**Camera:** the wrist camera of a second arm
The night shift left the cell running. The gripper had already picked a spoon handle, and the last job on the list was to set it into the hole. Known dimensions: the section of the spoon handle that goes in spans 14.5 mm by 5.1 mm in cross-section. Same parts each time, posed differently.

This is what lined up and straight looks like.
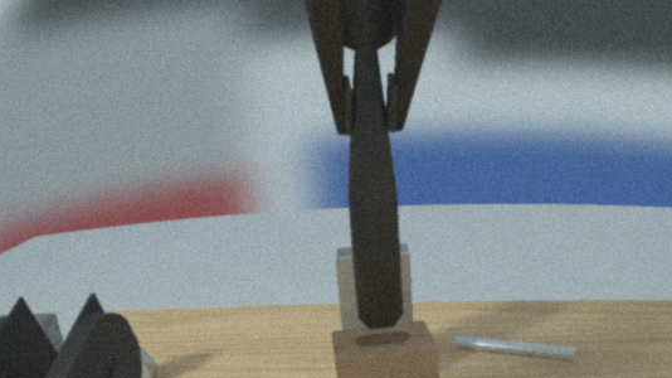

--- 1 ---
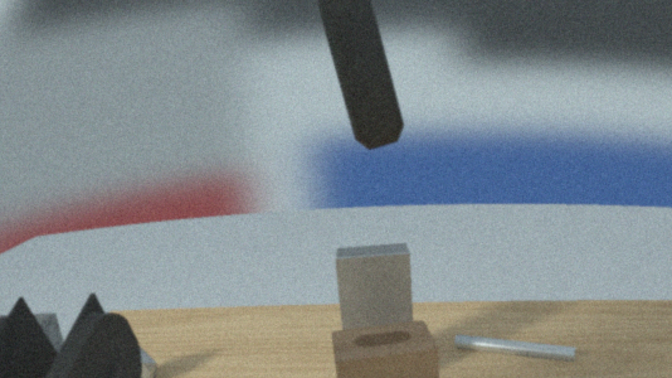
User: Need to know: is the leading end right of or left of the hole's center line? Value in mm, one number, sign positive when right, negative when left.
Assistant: 3.7
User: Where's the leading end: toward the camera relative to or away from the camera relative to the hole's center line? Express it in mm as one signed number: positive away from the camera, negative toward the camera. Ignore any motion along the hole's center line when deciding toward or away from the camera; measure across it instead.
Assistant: -2.1
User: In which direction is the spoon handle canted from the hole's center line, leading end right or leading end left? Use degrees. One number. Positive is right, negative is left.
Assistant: 12

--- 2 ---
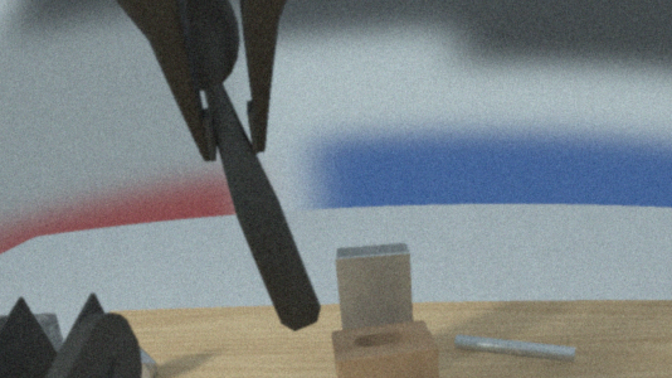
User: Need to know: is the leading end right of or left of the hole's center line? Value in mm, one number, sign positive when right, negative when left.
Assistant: -24.5
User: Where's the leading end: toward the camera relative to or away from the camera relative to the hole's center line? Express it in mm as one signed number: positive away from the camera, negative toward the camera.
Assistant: 10.6
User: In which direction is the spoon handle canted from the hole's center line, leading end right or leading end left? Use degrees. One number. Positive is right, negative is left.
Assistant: 16
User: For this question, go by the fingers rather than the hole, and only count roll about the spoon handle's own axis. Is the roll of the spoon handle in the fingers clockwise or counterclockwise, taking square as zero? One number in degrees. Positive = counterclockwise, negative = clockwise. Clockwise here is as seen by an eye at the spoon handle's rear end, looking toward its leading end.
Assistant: -1

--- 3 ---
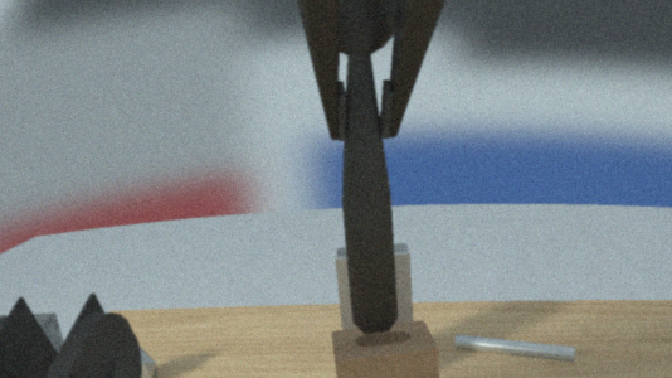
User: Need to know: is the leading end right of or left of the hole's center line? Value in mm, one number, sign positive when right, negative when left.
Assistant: -1.7
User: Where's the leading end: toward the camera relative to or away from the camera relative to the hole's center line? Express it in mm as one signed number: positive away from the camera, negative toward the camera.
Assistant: -0.4
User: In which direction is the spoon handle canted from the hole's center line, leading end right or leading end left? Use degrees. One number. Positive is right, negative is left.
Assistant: 0
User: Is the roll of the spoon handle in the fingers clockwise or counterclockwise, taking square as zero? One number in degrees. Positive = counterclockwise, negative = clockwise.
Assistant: 0

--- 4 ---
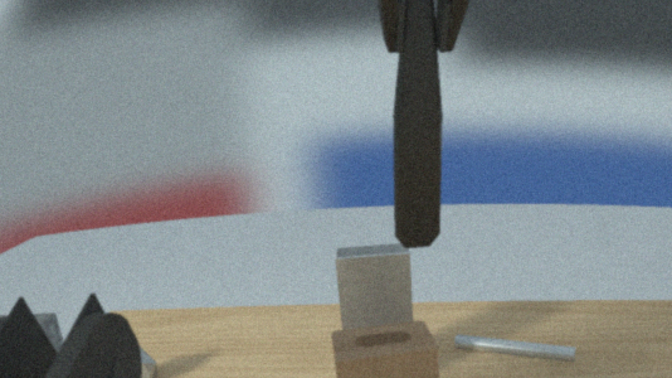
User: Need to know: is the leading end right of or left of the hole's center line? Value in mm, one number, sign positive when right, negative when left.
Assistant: 12.7
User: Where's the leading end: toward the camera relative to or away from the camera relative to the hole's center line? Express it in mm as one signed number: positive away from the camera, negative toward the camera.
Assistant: 9.5
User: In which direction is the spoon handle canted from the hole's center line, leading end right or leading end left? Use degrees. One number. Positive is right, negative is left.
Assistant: -2
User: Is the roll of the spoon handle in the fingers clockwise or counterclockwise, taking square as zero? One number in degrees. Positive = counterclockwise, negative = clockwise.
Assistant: 0
